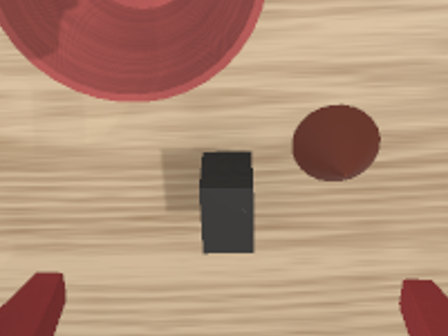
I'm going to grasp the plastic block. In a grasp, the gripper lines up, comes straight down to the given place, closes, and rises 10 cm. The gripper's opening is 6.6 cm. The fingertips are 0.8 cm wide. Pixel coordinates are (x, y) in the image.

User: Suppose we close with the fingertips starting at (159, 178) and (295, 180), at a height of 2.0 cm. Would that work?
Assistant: Yes.
